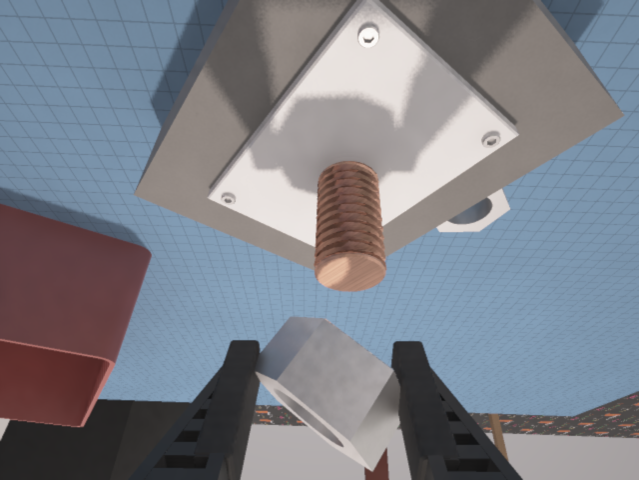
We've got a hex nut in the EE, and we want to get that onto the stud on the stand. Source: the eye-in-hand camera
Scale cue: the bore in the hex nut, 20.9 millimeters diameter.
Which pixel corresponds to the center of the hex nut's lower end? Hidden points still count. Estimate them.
(347,358)

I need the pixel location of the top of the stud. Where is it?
(349,275)

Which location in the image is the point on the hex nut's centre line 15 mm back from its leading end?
(312,410)

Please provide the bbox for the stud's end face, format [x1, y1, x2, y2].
[316, 257, 383, 291]

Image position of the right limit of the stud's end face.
(383,275)

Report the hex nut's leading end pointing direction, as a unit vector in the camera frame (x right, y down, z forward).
[0.59, -0.68, 0.44]

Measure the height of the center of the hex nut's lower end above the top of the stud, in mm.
20 mm

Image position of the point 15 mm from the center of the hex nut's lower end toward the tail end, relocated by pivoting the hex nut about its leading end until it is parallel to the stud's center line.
(348,422)

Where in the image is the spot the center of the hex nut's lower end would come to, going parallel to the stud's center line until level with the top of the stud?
(346,289)

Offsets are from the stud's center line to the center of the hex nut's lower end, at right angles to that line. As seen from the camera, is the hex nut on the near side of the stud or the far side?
far

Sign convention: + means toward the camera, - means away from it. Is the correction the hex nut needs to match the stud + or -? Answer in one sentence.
The correction is +.

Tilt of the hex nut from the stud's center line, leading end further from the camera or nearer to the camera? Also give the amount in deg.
0°

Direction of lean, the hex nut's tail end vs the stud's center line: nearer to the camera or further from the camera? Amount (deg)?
0°
